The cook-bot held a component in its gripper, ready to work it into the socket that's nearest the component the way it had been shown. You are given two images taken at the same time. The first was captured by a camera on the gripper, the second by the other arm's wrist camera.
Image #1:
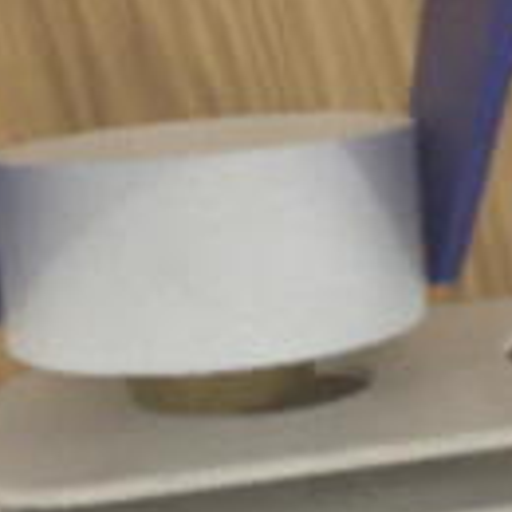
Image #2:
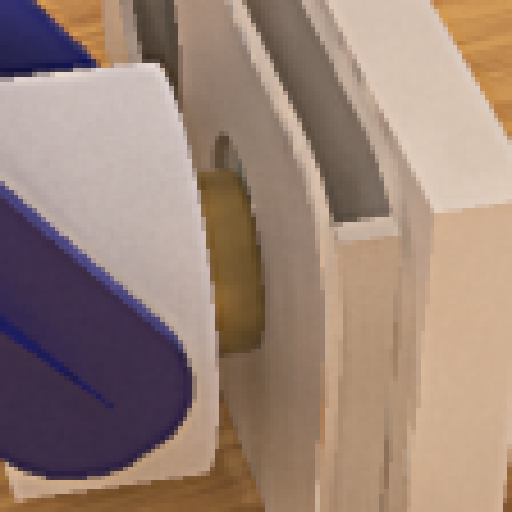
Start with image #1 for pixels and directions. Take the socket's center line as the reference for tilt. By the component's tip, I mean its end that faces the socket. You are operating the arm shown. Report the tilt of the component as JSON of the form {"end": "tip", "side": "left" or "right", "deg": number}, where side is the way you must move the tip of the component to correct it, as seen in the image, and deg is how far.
{"end": "tip", "side": "right", "deg": 2.5}
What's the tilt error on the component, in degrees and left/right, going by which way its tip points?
2.5° left
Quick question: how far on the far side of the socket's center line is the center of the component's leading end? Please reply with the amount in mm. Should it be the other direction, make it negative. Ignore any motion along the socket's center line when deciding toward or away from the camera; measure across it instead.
-0.6
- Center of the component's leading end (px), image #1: (222, 390)
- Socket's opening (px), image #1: (279, 386)
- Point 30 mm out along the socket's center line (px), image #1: (246, 122)
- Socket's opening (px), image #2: (235, 226)
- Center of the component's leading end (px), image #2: (245, 259)
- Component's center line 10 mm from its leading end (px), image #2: (157, 270)
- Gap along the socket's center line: 0.6 mm
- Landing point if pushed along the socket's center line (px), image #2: (250, 258)
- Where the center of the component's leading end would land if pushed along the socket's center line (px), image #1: (223, 395)
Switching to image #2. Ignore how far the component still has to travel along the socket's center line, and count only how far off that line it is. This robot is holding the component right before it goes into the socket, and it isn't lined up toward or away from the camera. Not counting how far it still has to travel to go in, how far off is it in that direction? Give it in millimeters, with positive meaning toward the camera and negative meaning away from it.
+5.2 mm
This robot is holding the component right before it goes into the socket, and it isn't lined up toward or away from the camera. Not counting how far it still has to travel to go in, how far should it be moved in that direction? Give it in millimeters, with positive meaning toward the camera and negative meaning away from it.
-5.2 mm
